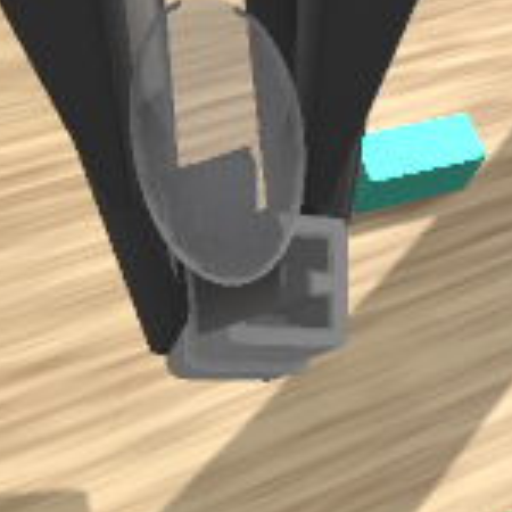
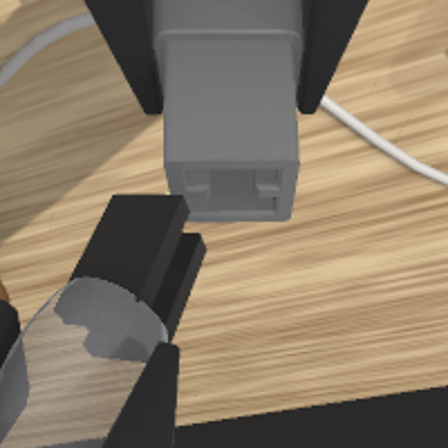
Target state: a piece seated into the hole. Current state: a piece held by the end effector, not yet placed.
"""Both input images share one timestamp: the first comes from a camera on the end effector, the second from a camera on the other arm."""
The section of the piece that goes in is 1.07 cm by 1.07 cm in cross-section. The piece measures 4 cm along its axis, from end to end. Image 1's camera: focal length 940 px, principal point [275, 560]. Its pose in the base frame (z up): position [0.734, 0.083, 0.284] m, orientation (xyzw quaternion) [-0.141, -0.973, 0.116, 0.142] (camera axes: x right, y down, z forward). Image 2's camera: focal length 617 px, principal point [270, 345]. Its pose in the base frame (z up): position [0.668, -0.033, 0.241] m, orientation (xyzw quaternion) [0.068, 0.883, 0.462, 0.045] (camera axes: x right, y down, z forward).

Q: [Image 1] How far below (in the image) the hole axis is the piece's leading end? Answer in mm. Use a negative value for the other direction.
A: 2
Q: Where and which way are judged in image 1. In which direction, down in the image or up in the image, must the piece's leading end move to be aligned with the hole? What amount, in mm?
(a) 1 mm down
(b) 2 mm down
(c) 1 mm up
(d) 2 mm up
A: d
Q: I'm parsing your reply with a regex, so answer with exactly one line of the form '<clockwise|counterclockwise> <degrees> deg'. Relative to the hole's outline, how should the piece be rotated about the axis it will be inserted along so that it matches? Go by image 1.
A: clockwise 17 deg
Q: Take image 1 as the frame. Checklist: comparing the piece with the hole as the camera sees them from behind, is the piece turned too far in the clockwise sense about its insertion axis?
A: No
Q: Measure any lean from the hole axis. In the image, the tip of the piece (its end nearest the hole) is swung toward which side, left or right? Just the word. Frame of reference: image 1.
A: right
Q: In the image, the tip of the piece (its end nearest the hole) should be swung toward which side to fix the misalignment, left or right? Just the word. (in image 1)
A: left
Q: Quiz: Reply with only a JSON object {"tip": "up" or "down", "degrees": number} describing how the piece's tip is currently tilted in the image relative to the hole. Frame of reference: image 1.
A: {"tip": "down", "degrees": 15}
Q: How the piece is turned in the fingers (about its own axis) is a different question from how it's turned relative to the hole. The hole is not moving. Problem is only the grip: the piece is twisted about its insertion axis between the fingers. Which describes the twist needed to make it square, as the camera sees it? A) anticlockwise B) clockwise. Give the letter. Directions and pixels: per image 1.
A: B
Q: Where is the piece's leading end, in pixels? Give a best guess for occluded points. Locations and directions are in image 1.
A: [223, 288]
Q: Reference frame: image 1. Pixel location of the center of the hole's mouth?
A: [288, 280]
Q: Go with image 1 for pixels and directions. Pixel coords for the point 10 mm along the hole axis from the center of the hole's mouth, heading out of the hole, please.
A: [316, 263]
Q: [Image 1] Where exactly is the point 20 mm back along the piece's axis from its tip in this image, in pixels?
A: [220, 203]
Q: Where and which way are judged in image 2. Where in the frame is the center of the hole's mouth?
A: [233, 194]
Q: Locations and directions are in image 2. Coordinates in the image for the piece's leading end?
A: [162, 220]
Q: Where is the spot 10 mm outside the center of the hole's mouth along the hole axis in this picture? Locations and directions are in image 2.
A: [234, 260]
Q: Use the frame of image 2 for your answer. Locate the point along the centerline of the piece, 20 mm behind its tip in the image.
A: [110, 337]
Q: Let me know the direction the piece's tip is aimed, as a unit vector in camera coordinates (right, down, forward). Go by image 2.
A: [0.24, -0.83, 0.50]
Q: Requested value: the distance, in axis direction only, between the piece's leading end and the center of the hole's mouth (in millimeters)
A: 3
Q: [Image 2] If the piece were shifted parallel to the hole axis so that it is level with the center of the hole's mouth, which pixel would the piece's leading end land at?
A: [162, 202]
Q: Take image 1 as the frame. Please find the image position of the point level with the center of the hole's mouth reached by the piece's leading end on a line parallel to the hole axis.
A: [217, 292]
